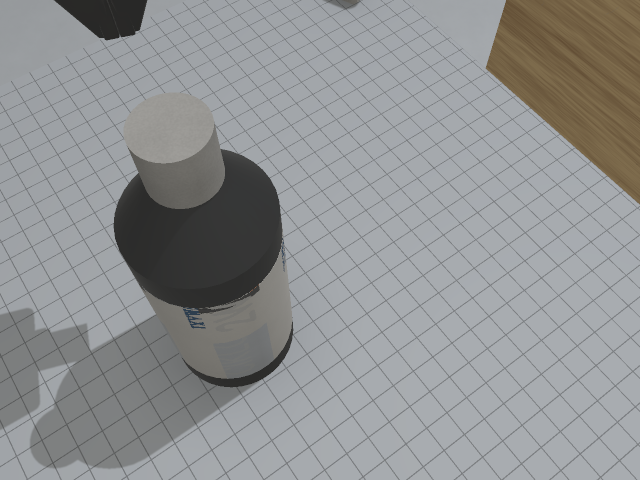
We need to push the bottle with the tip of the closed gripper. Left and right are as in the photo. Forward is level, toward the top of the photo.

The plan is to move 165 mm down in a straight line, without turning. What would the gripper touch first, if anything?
The bottle
